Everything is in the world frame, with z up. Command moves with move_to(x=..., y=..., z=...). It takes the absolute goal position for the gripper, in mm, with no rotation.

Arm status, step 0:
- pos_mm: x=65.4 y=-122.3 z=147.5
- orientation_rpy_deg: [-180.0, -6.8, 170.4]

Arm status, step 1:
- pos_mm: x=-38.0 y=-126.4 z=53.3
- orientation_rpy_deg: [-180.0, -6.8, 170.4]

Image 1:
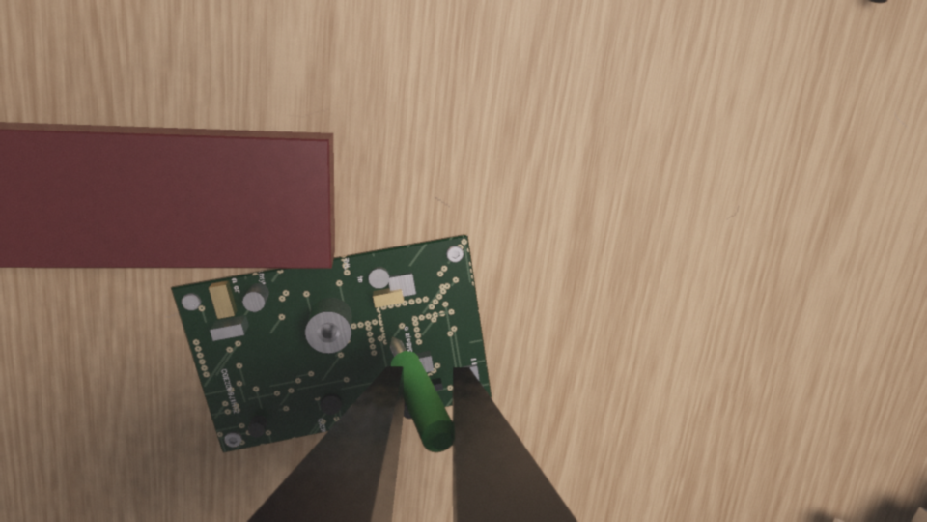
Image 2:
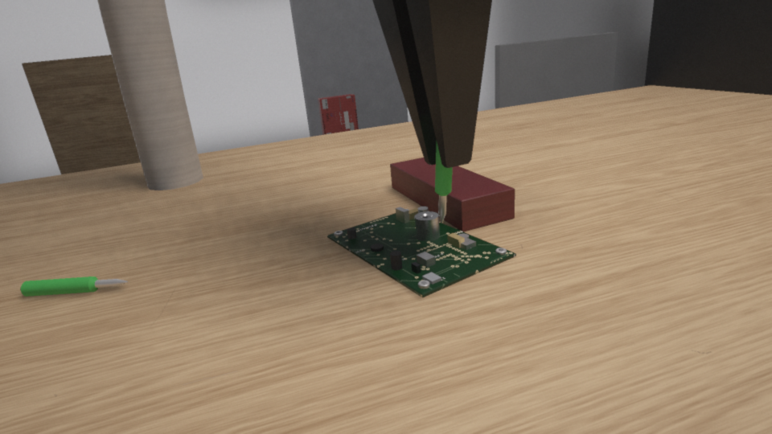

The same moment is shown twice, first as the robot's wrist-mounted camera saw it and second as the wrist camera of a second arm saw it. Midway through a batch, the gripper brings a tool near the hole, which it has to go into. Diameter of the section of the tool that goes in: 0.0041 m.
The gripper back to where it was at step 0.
move_to(x=65.4, y=-122.3, z=147.5)

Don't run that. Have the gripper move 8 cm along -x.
move_to(x=-118.0, y=-126.4, z=53.3)
